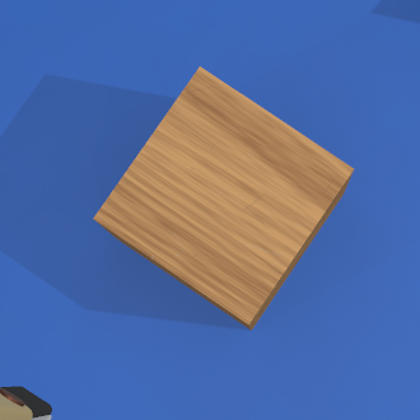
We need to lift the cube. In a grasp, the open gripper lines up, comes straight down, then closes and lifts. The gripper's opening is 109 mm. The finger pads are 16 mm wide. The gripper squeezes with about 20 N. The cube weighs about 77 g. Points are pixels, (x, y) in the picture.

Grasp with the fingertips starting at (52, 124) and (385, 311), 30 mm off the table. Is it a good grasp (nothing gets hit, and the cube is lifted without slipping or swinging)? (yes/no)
yes
